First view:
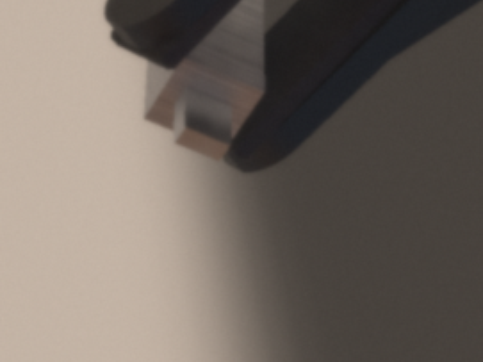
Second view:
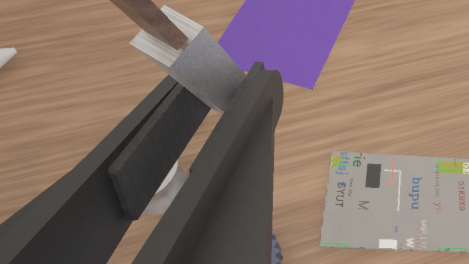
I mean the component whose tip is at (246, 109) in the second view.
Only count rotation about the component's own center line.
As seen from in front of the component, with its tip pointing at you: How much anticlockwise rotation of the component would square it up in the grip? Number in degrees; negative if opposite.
-29
